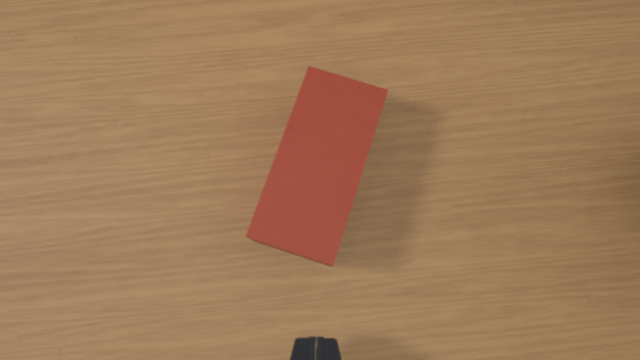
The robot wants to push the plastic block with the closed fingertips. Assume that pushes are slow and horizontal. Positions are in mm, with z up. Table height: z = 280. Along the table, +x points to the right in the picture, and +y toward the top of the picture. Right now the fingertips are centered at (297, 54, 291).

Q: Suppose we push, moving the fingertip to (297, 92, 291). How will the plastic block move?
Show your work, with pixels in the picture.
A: The push goes from (315, 346) to (315, 232).
In the picture, it goes mostly up.
The center of mass is at (319, 166).
The push's line passes through the center of mass.
Pushing up, through the center of mass, slides it with almost no turn.
Answer: It slides along with almost no turn.

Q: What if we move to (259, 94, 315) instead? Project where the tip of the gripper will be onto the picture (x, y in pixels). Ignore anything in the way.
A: (188, 218)

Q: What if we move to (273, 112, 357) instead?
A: (199, 107)

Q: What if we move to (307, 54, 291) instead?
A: (344, 346)

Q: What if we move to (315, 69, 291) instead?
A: (366, 298)
